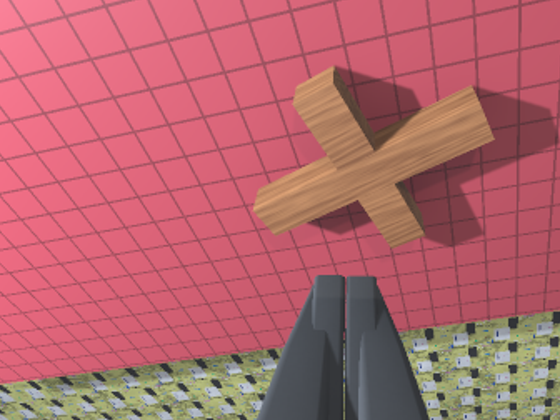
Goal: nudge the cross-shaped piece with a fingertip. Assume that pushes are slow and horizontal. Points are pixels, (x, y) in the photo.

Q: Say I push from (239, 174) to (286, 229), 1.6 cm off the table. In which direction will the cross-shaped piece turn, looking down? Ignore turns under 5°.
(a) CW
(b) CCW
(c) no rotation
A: b
